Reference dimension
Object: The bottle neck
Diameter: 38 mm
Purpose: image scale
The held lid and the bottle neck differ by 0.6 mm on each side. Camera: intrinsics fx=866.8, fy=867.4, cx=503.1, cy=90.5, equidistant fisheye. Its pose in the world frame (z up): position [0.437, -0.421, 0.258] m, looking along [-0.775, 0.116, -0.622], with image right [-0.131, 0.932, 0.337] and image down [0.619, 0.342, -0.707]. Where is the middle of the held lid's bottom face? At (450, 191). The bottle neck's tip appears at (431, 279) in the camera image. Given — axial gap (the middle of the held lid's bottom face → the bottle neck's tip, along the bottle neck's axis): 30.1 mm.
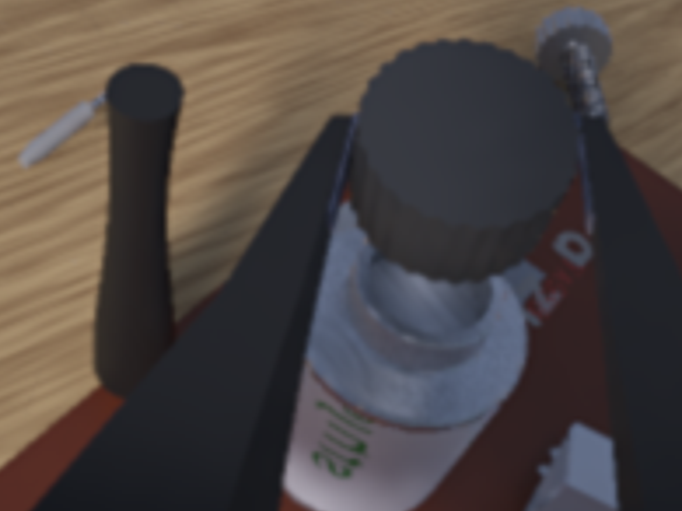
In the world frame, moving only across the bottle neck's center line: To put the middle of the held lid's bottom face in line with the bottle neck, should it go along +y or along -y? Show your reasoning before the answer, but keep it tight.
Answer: Move right ≈ 5.0 mm, along [0.16, 0.99, 0.00]
Move to the far side ≈ -0.2 mm, along [-0.99, 0.16, 0.00]
y: 5.0 × 0.99 + -0.2 × 0.16 = 4.9 mm
Answer: +y
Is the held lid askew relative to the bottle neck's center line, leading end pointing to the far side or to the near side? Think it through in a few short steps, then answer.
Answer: If it were straight, the held lid would be seen about 44° from end-on
It's seen about 31° from end-on
Its tail end leans 44 - 31 = 13° to the near side, so its leading end points to the far side
Answer: Far side
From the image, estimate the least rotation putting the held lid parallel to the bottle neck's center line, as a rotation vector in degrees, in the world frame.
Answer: [-5, -12, 0]
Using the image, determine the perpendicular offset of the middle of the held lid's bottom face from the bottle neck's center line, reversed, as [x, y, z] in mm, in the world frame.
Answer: [1.0, 4.9, 0.0]
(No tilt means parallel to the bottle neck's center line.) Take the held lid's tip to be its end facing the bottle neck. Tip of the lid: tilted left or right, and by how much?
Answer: Right by 3°
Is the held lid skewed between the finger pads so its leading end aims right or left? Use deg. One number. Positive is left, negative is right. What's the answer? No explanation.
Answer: 12
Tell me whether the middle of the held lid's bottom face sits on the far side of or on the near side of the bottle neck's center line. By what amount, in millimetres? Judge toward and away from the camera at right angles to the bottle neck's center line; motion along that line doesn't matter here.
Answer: 0.2 mm to the far side
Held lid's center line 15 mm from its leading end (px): (462, 154)
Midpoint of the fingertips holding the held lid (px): (466, 121)
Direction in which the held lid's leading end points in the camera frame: [-0.22, 0.59, 0.78]
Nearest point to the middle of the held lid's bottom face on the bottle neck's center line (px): (470, 201)
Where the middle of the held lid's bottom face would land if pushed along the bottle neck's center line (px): (413, 269)
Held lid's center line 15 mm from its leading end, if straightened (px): (471, 144)
